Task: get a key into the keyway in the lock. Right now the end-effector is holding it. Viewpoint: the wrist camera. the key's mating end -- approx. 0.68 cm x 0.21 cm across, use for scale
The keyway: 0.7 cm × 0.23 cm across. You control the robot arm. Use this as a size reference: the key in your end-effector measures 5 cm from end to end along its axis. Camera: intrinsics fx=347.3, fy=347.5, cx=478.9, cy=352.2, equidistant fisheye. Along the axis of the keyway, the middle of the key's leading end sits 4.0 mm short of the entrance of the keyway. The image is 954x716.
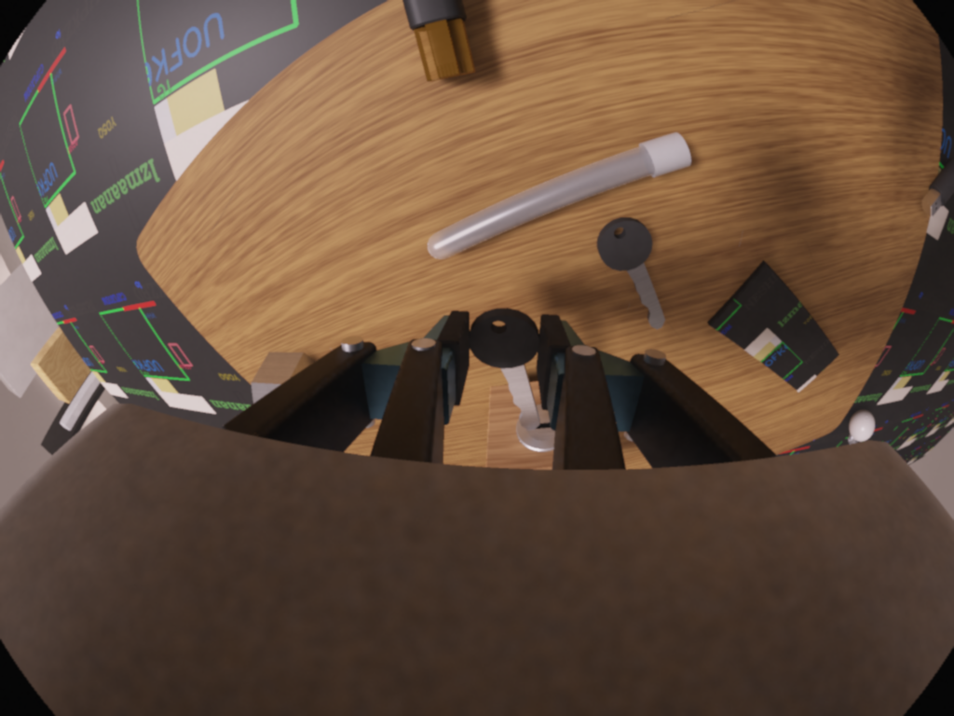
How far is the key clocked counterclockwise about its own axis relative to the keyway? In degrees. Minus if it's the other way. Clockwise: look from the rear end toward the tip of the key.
-2
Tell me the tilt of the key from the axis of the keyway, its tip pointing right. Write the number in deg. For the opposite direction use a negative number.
3
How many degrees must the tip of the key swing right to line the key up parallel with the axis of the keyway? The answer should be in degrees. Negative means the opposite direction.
-3
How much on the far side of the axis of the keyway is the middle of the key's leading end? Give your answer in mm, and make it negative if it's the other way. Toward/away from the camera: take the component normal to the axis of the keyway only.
-2.5
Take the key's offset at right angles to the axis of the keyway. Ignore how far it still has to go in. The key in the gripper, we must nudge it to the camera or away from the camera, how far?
Away from the camera, 2.5 mm.
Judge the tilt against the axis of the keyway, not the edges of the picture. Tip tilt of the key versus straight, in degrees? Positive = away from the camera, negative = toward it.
-2°
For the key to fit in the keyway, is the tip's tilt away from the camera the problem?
No
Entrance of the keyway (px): [543, 425]
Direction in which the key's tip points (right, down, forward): [0.28, 0.71, 0.65]
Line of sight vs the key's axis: 35 deg
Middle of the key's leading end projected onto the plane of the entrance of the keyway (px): [532, 433]
